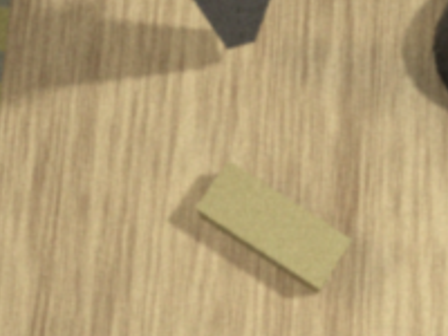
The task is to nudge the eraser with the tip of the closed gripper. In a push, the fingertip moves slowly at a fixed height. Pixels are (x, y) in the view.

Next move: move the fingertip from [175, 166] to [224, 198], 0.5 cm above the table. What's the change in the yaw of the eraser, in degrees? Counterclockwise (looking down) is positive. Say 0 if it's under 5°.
0

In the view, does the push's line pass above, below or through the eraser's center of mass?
Through it

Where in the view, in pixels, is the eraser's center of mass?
[273, 228]

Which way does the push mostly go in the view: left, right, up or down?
right
